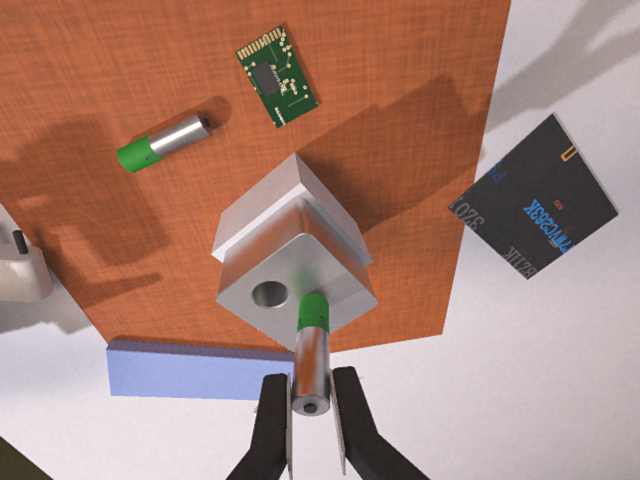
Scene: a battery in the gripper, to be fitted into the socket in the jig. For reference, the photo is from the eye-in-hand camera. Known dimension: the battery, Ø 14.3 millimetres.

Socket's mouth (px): (270, 295)
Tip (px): (314, 304)
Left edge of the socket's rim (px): (253, 297)
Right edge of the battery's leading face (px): (328, 304)
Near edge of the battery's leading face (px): (313, 293)
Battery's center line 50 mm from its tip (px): (310, 406)
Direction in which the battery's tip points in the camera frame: [0.01, -0.55, 0.84]
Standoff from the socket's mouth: 1 mm
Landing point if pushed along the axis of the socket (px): (313, 302)
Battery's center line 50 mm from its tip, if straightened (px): (329, 407)
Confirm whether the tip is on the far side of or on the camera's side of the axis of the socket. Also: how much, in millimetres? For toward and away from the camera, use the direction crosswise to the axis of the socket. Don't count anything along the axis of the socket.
Far side, 8 mm
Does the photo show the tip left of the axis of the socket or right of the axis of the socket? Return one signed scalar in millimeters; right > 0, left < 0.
20
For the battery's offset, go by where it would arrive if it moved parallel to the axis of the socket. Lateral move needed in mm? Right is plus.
-20 mm
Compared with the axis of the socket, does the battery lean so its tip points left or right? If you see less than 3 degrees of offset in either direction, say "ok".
Right
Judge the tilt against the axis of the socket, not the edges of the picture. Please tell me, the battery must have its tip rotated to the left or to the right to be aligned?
To the left.
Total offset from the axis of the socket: 21 mm
